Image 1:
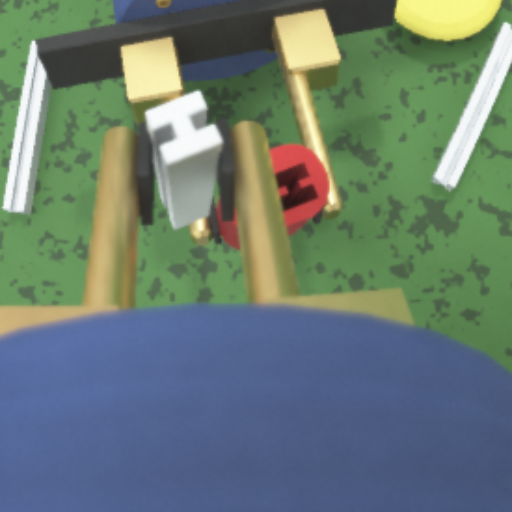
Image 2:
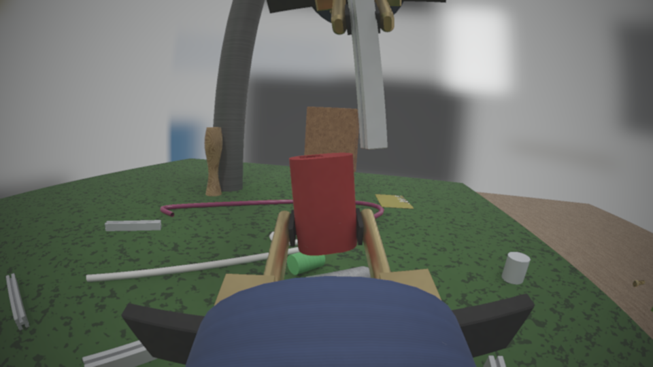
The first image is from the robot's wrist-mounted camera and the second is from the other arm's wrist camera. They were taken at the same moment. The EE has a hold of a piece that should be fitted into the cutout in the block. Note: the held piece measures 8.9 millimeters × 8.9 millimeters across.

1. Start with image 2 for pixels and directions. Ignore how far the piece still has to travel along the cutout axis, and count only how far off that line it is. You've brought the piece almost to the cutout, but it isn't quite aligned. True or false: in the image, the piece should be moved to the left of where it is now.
True
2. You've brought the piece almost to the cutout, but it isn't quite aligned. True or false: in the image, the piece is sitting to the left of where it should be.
False
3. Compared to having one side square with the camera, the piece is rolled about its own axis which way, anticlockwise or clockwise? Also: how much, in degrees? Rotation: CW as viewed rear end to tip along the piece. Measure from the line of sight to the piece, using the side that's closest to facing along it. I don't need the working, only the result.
anticlockwise, 23°
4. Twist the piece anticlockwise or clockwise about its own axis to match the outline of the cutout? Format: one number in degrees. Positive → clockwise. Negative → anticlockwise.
2
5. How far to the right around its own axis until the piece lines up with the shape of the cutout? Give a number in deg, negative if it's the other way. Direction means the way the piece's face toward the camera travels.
-2
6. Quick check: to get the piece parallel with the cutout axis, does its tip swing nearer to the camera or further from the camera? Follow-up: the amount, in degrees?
nearer, 1°
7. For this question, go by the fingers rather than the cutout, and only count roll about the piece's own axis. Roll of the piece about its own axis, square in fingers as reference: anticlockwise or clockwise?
anticlockwise
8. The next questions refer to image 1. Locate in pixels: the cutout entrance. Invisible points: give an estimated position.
(293, 187)
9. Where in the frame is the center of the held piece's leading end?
(184, 206)
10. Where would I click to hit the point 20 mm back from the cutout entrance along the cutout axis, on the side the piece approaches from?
(305, 170)
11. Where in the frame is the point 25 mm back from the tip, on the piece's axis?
(184, 186)
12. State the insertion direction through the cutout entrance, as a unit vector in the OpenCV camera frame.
[0.00, 0.32, 0.95]
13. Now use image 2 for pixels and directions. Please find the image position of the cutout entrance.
(310, 156)
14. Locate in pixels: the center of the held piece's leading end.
(373, 148)
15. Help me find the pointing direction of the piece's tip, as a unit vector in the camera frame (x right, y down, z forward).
[0.08, 0.98, 0.19]
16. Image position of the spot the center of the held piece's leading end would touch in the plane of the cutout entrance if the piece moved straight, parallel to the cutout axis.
(374, 152)
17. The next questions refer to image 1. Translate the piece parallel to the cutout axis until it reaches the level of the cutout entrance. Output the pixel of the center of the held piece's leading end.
(184, 207)
